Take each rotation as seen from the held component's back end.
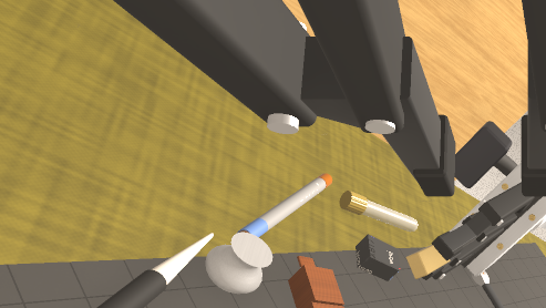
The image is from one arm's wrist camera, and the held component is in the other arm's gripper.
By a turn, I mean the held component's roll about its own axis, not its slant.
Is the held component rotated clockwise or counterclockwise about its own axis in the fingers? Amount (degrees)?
20° counterclockwise
